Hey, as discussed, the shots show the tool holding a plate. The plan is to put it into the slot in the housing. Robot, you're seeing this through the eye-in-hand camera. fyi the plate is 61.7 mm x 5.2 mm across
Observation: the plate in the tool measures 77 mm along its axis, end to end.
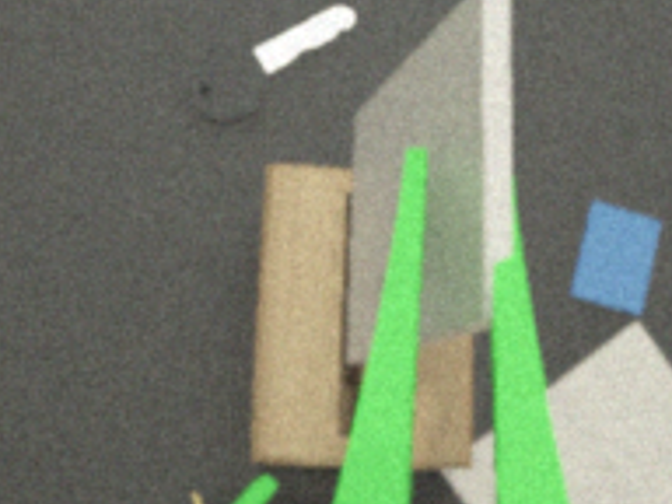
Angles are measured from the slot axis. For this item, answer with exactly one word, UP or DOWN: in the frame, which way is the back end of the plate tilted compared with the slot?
UP

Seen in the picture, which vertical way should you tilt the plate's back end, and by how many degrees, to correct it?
Down, 2°

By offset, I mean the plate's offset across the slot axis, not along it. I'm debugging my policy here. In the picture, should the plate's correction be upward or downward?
Downward

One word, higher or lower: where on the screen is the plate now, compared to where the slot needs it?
higher

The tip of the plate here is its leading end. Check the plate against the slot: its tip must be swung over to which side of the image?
Right

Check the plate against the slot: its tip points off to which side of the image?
Left
